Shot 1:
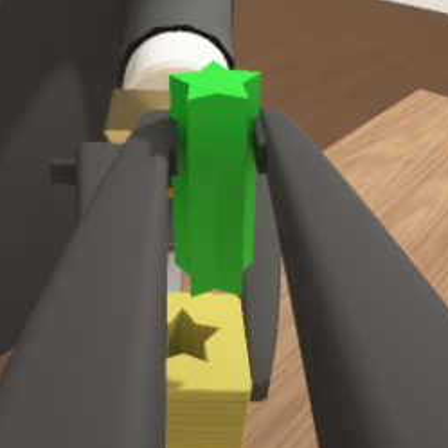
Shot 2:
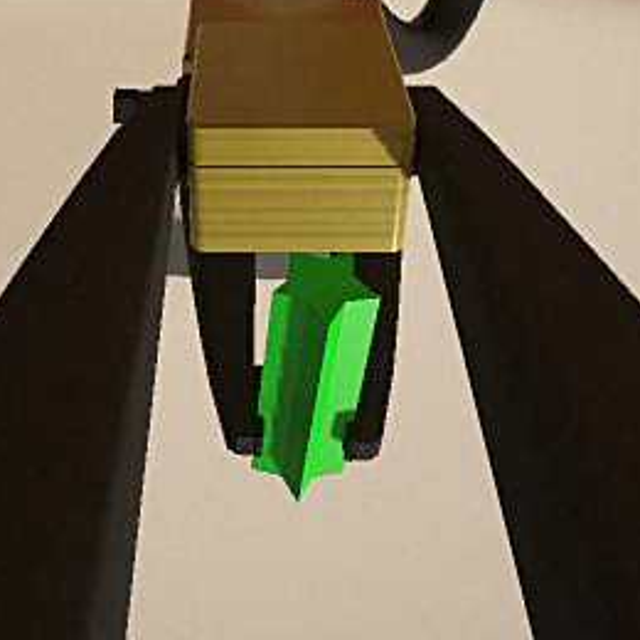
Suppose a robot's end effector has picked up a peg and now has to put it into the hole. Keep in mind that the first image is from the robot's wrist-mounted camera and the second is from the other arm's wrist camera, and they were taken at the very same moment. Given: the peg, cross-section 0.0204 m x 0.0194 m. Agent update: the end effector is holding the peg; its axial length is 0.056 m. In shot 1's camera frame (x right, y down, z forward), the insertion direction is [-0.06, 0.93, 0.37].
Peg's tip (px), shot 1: [214, 272]
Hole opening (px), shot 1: [183, 336]
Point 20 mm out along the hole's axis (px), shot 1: [187, 277]
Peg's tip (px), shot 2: [325, 281]
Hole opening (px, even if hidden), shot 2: [293, 186]
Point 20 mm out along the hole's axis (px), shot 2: [291, 274]
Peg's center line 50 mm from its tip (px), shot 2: [298, 441]
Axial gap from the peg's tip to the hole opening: 23.7 mm
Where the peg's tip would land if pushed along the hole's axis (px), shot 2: [330, 179]
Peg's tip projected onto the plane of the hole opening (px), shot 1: [207, 342]

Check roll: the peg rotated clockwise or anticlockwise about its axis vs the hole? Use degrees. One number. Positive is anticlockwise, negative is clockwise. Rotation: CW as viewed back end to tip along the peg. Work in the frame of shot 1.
0

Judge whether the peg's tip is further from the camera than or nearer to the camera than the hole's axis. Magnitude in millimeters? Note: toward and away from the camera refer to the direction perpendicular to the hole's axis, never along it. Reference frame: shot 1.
Nearer, 1.4 mm

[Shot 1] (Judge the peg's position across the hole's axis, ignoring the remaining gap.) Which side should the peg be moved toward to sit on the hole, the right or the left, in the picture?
left

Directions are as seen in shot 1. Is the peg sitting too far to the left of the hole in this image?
No

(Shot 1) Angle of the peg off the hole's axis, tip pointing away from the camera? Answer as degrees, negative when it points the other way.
5

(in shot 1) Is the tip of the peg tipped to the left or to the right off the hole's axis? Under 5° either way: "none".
none

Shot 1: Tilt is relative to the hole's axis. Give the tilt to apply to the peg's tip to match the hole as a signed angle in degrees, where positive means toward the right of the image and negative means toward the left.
-4°

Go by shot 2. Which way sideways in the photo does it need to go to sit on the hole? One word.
left
